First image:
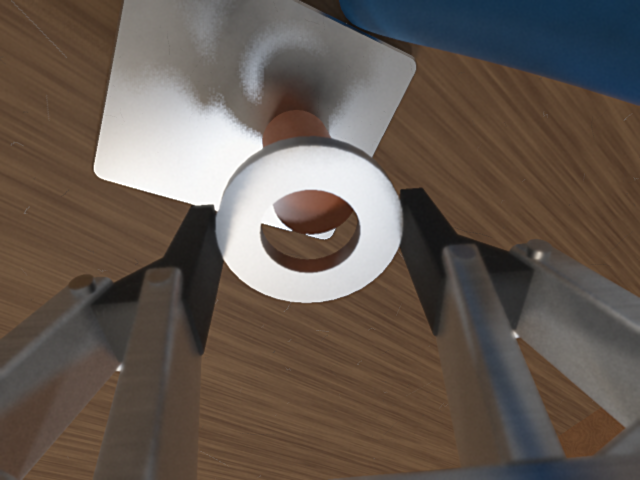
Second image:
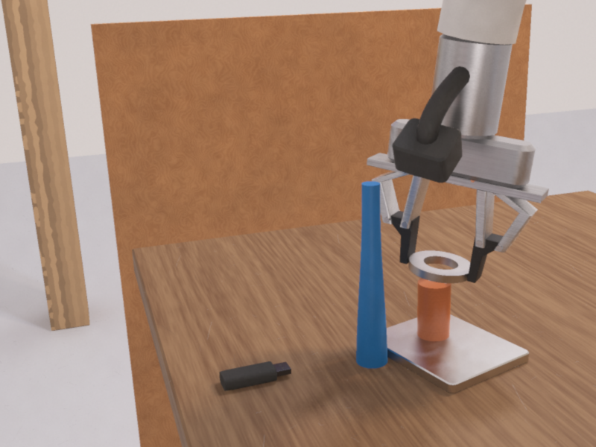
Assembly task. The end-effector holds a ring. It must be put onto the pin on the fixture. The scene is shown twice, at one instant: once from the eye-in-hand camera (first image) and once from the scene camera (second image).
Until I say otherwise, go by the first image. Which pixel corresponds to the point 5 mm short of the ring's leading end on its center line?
[310, 230]

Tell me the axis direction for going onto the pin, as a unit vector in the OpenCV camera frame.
[-0.18, -0.54, 0.83]

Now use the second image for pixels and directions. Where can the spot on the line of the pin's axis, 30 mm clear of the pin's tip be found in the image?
[435, 246]

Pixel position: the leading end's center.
[439, 270]

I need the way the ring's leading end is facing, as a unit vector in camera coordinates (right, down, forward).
[-0.08, 0.94, 0.35]

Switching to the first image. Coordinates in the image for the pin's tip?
[315, 197]

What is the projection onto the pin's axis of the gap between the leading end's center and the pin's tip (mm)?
9.9 mm

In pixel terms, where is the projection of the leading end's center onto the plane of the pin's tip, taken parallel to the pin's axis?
[304, 203]

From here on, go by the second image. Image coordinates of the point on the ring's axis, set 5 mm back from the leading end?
[440, 264]

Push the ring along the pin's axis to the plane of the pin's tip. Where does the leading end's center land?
[439, 282]

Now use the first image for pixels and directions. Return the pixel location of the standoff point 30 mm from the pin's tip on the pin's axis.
[337, 256]

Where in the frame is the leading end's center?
[309, 220]

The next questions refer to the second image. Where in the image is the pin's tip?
[434, 282]

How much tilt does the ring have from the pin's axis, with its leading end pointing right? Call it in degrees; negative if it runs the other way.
-6.8
